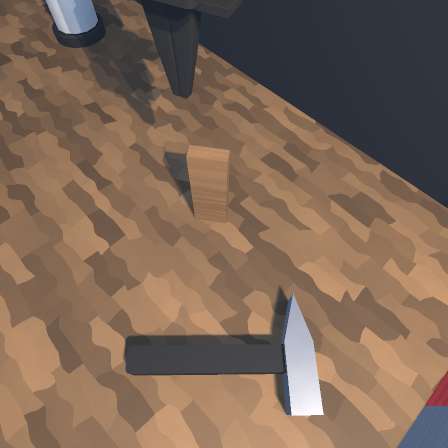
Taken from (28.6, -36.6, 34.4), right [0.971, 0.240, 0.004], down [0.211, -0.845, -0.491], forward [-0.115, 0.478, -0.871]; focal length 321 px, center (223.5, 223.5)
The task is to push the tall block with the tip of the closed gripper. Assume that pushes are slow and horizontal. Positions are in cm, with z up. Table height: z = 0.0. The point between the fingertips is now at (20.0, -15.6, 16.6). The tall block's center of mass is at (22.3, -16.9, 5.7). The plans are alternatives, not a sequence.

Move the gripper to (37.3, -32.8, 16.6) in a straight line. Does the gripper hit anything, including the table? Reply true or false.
false

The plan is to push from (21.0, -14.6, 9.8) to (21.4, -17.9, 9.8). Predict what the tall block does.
It starts to tip over.

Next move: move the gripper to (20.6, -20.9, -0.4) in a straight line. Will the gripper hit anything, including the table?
Yes.

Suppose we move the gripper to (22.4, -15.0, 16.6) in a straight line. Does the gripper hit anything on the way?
No

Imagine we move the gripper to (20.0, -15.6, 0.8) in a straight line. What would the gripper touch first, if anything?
The tall block
